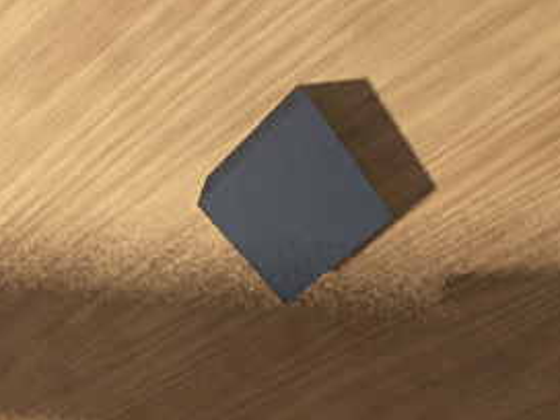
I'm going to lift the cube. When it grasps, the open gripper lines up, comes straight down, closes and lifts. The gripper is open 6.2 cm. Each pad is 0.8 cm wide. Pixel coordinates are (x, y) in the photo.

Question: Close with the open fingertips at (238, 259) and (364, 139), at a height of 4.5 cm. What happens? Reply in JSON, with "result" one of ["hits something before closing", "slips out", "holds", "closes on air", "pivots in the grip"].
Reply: {"result": "holds"}
